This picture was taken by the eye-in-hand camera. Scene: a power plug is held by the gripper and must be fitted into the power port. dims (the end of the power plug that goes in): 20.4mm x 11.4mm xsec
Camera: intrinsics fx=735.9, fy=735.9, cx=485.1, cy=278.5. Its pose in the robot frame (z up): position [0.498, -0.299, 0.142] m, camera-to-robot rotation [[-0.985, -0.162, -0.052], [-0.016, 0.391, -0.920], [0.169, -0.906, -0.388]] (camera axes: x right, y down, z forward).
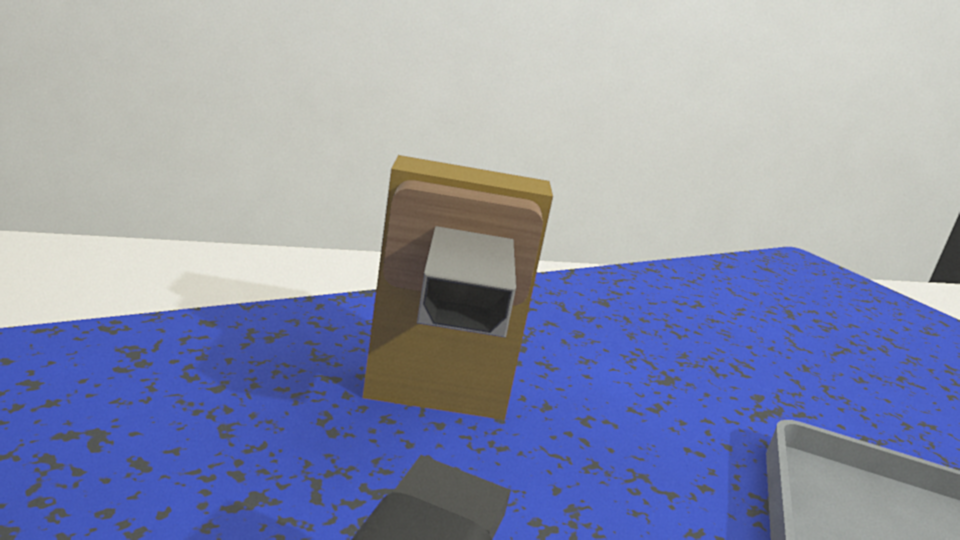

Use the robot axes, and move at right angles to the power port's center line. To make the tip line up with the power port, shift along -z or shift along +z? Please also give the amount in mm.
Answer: +z, 21.4 mm
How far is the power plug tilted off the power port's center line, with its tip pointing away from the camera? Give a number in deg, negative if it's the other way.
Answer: 0
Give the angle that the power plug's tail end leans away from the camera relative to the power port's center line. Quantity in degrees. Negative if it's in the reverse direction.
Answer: 0
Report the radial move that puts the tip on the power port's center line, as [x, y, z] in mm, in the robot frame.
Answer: [4.3, 0.0, 21.4]
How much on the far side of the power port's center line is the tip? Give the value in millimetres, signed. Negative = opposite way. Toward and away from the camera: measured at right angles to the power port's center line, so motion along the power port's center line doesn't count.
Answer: 21.7
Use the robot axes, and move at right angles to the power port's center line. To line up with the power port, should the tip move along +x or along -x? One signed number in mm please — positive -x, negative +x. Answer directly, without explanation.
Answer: -4.3
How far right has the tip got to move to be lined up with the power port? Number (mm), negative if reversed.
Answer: -2.4
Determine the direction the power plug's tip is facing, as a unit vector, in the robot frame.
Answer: [-0.32, -0.95, 0.02]
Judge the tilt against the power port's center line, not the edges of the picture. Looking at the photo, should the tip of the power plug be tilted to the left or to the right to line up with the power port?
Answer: To the left.
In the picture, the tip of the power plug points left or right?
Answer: right
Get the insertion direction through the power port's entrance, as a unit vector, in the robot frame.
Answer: [0.00, -1.00, 0.00]
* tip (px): [461, 492]
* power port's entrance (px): [465, 306]
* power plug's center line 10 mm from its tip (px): [442, 522]
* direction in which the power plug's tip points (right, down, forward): [0.34, -0.34, 0.88]
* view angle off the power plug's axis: 42°
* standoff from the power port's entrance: 45.5 mm
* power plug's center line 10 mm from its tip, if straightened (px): [458, 525]
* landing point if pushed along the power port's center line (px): [469, 380]
